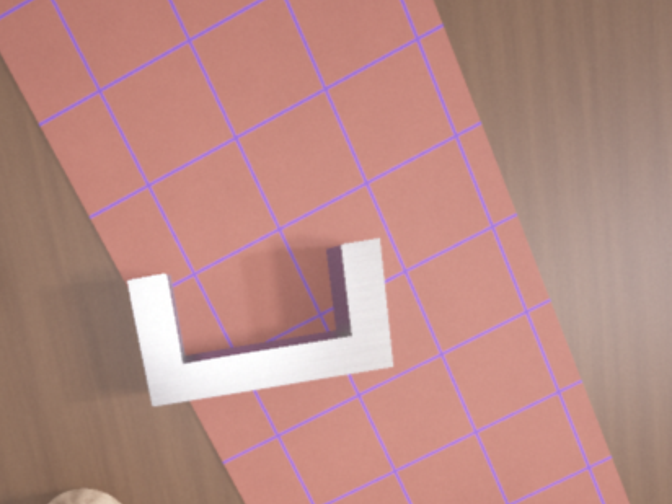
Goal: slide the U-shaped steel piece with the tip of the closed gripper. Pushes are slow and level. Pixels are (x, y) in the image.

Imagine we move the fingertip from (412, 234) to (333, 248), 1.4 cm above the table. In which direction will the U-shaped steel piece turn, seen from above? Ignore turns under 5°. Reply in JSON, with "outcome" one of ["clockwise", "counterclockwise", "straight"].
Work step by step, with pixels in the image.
In the image, it goes mostly left.
The center of mass is at (262, 338).
The push's line passes above the center of mass.
Pushing left, above the center of mass, turns it counterclockwise.
Answer: {"outcome": "counterclockwise"}
